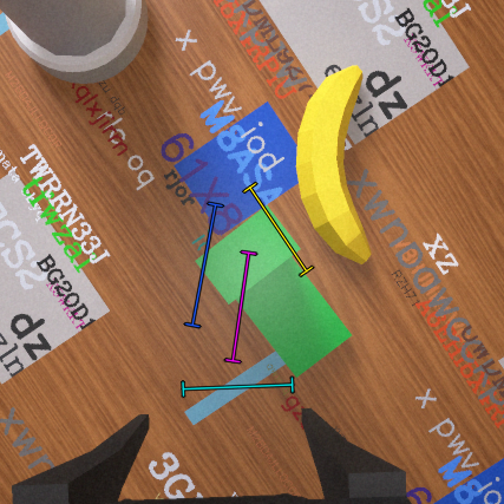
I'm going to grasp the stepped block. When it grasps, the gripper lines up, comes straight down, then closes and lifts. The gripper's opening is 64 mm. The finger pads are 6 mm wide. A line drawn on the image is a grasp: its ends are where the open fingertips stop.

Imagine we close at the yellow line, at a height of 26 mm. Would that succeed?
Yes.
